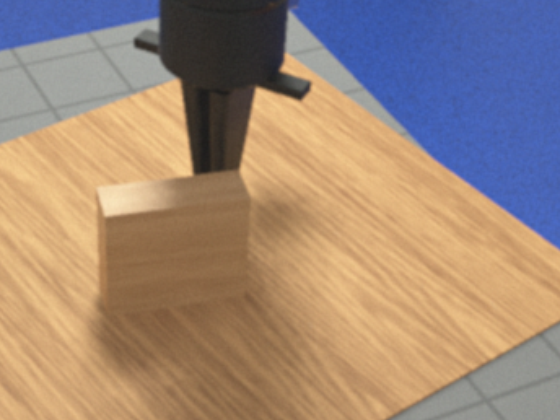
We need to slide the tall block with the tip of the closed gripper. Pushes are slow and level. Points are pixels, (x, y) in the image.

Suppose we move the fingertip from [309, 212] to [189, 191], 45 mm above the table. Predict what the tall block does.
It slides, and turns counterclockwise by about 30° (seen from above).
